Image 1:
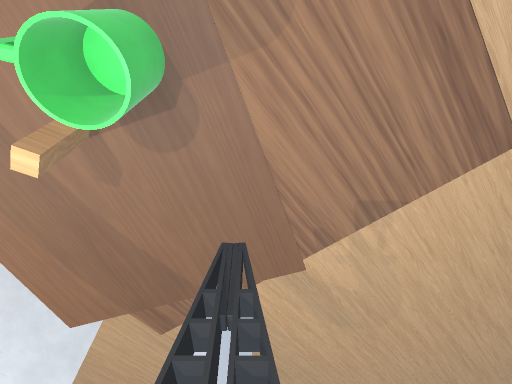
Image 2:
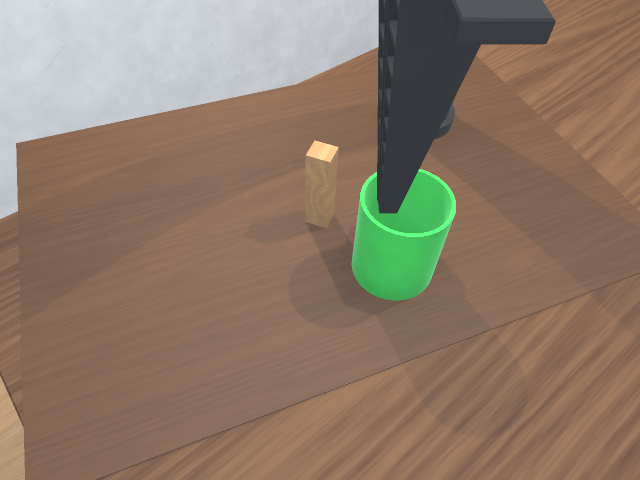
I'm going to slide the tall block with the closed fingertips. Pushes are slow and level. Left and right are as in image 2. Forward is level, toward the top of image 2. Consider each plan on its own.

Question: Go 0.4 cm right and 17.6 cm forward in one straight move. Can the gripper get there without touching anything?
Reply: Yes

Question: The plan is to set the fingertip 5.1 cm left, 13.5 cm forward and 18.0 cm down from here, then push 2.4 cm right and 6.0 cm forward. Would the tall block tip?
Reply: Yes.
